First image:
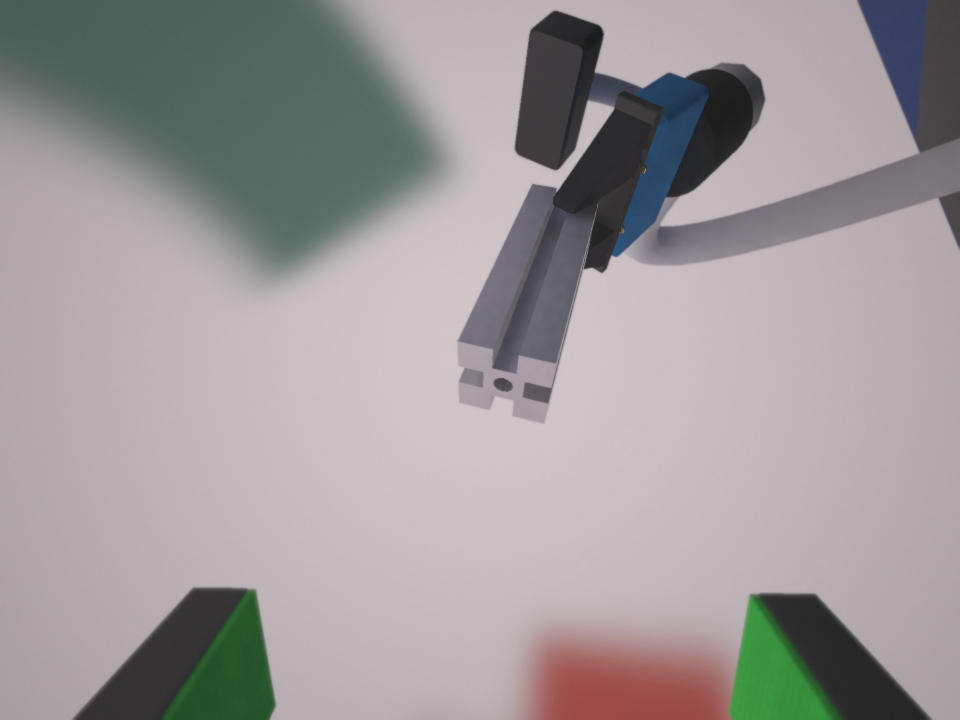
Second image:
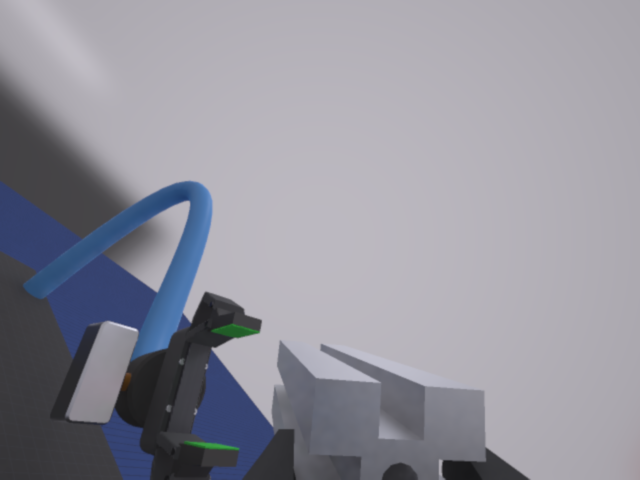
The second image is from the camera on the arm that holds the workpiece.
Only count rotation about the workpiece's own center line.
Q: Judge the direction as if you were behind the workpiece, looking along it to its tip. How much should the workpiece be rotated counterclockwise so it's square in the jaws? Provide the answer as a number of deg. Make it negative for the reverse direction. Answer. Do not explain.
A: 3.9
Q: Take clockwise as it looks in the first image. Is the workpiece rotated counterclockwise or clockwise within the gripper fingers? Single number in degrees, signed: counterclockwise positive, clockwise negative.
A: 3.9
